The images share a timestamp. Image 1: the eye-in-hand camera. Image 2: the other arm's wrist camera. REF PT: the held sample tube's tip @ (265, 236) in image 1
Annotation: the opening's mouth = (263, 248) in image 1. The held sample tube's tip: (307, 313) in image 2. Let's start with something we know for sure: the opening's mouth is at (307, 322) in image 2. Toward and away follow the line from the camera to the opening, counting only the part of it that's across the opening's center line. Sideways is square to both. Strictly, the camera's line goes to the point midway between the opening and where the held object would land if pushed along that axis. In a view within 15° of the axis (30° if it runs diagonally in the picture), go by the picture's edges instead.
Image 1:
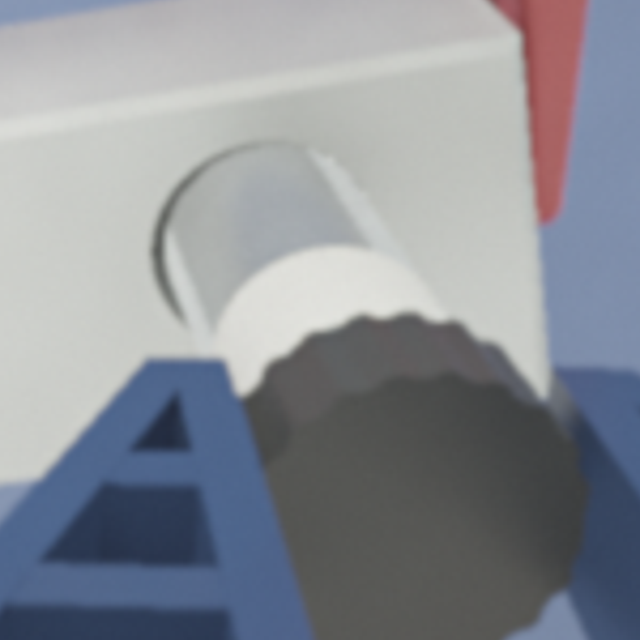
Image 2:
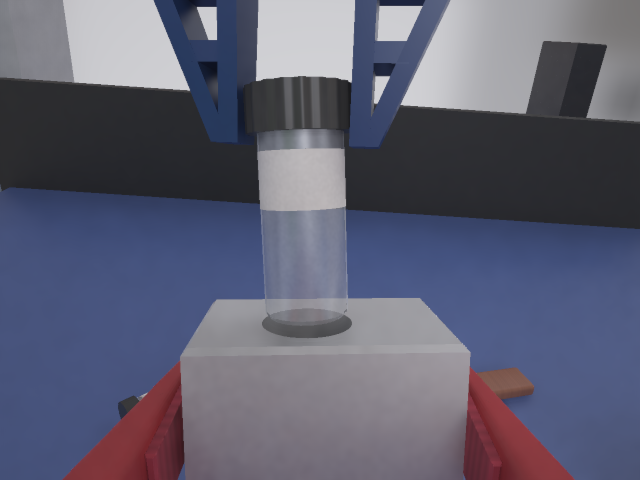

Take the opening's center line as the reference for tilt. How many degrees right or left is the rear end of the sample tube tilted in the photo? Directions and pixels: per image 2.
2° left.
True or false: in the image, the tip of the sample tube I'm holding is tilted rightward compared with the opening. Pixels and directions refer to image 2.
True
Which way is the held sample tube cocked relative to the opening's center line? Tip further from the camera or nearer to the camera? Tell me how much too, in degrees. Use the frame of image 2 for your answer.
Nearer, 1 degree
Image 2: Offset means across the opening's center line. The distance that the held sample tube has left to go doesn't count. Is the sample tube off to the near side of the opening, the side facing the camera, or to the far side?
near
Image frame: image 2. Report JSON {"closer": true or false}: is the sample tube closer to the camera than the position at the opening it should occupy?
{"closer": true}
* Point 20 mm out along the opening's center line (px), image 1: (311, 361)
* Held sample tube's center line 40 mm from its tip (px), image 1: (406, 503)
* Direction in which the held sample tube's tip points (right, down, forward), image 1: [-0.04, -0.32, 0.95]
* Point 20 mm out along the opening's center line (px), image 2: (307, 222)
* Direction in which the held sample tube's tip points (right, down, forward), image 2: [0.03, 0.99, 0.15]
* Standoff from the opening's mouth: 2.4 mm
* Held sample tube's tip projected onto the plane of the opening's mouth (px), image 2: (307, 325)
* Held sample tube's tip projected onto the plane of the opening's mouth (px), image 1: (260, 224)
